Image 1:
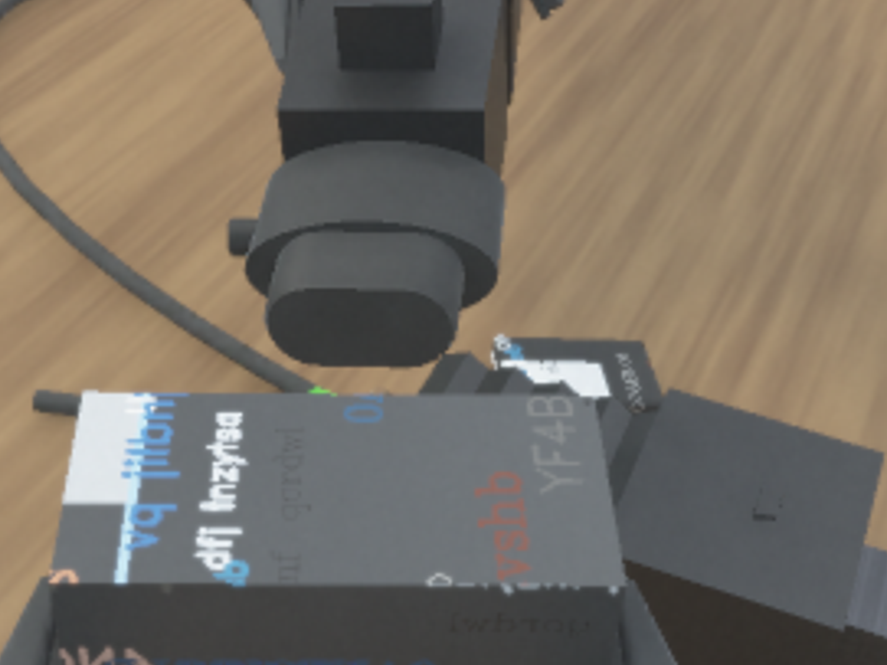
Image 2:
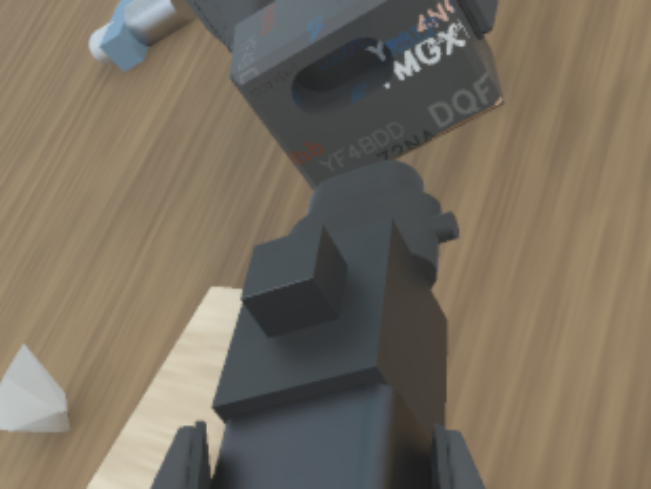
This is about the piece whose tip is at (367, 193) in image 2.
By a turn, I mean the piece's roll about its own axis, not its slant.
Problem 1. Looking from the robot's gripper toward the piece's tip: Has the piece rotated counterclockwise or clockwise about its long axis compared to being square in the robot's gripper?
counterclockwise

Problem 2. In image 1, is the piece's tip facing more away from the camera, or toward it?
toward
